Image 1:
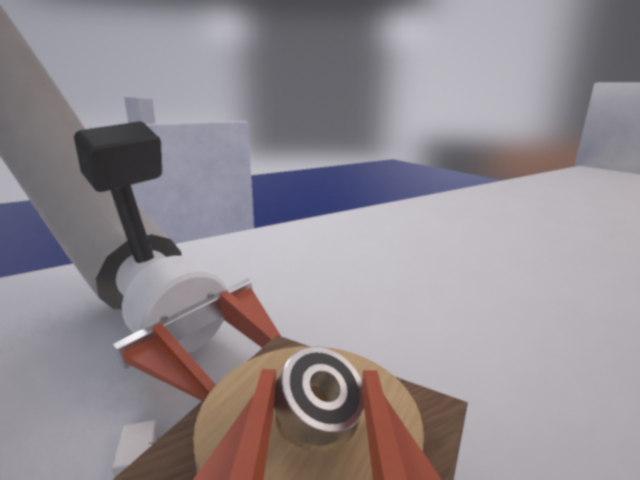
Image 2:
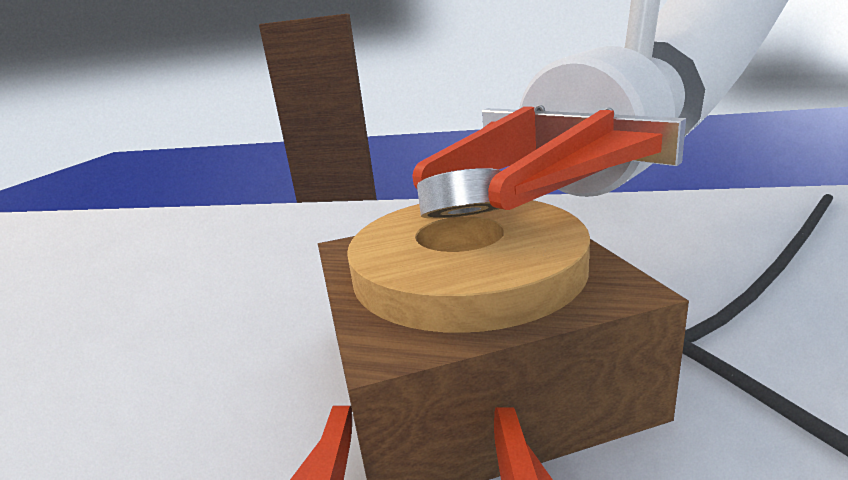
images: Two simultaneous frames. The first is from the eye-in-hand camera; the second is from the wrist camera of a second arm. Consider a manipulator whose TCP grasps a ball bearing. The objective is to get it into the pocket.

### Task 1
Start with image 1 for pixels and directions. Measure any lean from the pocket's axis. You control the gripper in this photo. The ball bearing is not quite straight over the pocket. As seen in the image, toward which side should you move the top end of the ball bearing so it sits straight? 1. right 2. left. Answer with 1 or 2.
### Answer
2
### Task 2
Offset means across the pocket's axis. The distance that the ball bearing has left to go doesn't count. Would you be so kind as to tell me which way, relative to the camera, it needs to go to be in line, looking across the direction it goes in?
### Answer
Away from the camera
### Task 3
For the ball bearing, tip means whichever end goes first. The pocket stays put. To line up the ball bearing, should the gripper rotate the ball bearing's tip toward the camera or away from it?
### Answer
Rotate the tip 19° toward the camera.
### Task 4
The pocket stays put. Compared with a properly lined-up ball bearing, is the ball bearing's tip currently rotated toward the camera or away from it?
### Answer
The tip is rotated 19° away from the camera.
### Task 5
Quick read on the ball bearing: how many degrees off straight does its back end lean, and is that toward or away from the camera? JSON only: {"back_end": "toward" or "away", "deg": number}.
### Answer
{"back_end": "toward", "deg": 19}
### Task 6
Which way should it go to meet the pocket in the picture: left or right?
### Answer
Right
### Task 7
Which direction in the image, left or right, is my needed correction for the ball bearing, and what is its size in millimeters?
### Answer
Right, 1.6 mm
